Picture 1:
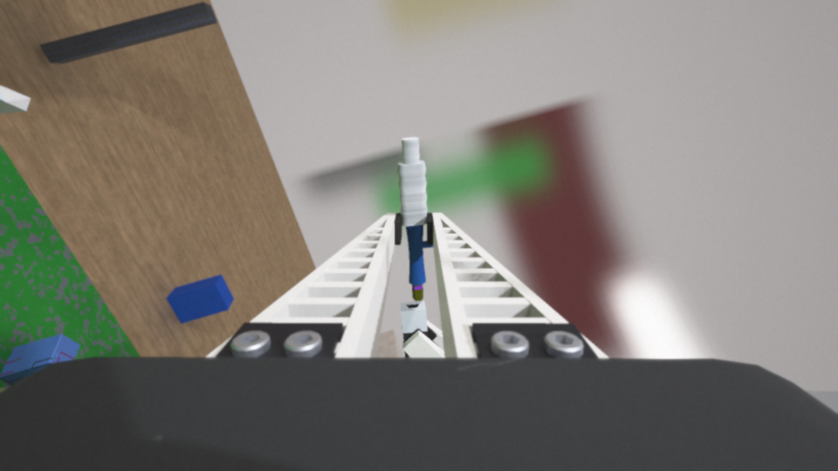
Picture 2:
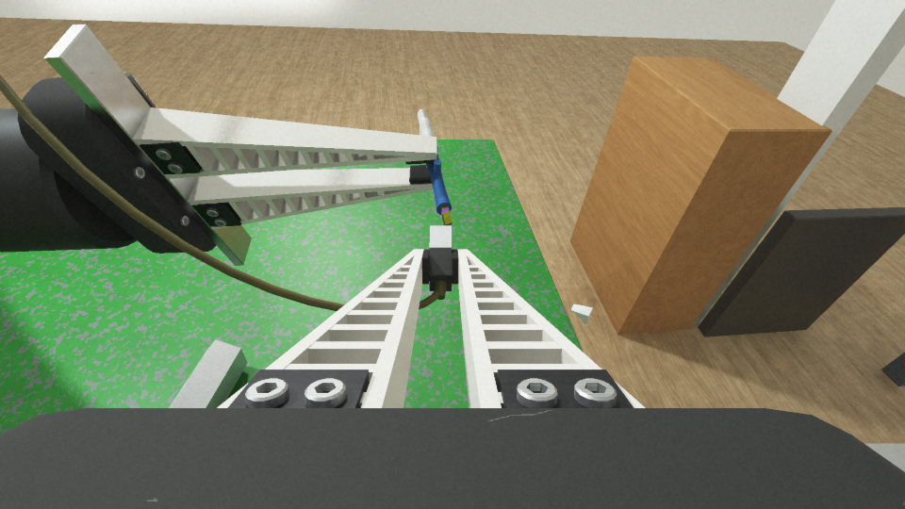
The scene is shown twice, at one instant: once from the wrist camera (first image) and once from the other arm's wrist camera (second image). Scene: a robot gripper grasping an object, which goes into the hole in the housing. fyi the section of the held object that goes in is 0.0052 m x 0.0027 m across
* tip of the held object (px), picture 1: [418, 299]
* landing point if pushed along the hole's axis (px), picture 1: [418, 302]
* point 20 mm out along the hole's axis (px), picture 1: [409, 265]
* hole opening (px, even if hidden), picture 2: [440, 234]
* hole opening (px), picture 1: [413, 306]
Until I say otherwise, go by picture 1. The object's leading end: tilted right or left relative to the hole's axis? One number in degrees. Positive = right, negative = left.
-1
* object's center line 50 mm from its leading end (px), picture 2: [429, 147]
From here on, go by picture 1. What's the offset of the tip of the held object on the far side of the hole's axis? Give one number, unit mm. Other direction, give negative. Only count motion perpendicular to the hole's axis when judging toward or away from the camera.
3.2
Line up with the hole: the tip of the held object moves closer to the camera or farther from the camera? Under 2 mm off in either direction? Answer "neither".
closer
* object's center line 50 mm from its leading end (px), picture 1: [413, 199]
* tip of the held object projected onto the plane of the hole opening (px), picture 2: [448, 230]
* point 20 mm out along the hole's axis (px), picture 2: [440, 199]
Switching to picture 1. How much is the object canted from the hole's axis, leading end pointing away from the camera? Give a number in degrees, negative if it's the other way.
10
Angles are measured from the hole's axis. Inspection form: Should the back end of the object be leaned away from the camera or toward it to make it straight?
The back end should be leaned 10° away from the camera.
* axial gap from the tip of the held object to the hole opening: 1.7 mm
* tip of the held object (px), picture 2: [448, 226]
